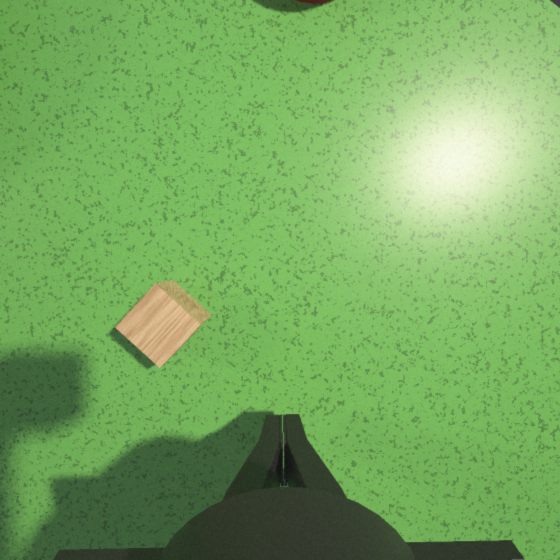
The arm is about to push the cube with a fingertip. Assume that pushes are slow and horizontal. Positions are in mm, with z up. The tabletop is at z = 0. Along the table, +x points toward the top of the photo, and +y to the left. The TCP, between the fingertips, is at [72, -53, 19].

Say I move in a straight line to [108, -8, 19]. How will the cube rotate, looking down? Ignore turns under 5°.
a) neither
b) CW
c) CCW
b

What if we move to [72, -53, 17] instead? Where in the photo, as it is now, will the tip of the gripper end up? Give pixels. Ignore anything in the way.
[282, 431]

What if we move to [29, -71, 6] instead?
[322, 514]

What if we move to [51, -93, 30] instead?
[388, 499]

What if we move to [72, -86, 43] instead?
[378, 468]

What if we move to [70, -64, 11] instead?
[308, 428]

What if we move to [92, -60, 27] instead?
[300, 393]
